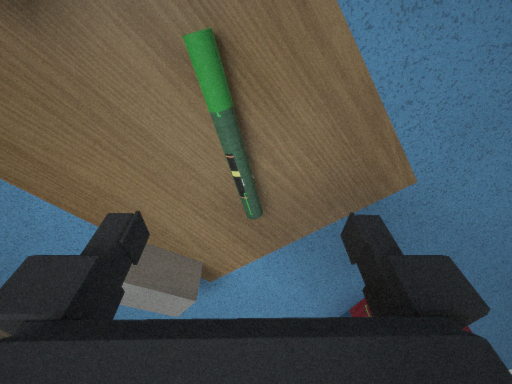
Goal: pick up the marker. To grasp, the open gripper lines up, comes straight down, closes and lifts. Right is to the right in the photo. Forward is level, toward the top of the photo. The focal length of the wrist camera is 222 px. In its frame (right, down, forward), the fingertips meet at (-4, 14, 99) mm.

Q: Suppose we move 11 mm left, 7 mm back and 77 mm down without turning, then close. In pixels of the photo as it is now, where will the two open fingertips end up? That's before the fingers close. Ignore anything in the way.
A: (171, 149) and (293, 151)

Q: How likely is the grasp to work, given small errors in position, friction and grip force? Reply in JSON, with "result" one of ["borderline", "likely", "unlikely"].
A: {"result": "borderline"}

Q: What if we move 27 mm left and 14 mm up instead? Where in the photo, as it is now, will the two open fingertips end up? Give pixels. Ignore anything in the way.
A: (62, 250) and (289, 250)

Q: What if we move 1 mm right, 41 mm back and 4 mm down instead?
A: (172, 265) and (326, 265)
